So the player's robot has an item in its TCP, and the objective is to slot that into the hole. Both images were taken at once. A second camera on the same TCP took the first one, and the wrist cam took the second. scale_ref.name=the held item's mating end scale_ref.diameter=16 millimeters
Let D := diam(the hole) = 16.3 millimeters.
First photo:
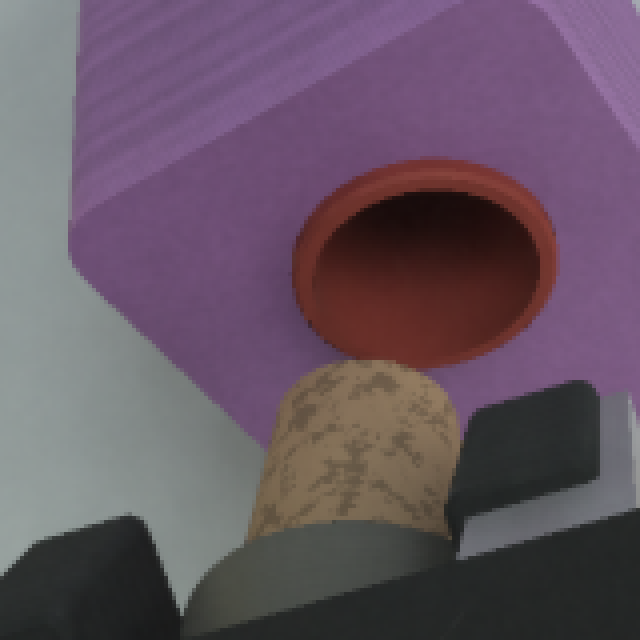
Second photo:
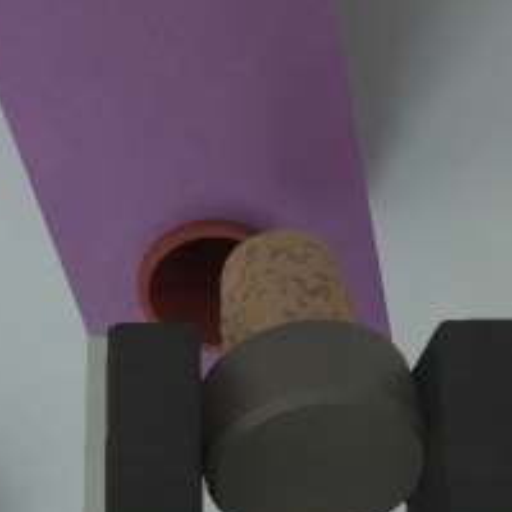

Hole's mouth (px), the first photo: [427, 278]
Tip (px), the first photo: [367, 428]
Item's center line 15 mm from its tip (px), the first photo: [360, 583]
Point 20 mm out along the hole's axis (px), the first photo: [459, 489]
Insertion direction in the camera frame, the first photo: [-0.12, -0.72, 0.69]
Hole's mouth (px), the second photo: [214, 292]
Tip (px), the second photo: [278, 275]
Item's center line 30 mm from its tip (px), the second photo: [319, 473]
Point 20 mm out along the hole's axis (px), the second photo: [216, 398]
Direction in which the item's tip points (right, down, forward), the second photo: [-0.09, -0.71, 0.70]
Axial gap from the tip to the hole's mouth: 6.0 mm
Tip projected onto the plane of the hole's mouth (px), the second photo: [276, 246]
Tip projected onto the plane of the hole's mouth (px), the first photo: [360, 369]
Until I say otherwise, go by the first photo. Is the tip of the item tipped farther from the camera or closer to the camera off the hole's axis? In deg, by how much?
Farther, 4 degrees
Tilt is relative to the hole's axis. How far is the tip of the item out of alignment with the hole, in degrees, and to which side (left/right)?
6 degrees, right
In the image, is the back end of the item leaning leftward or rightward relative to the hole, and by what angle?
Leftward, 6°
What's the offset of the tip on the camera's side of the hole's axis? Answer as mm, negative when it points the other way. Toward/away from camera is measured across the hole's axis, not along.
-8.2
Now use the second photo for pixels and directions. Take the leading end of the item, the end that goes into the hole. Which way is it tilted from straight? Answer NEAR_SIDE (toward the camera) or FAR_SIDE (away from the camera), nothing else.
NEAR_SIDE
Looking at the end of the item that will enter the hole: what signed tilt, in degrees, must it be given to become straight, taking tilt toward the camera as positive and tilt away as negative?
-6°
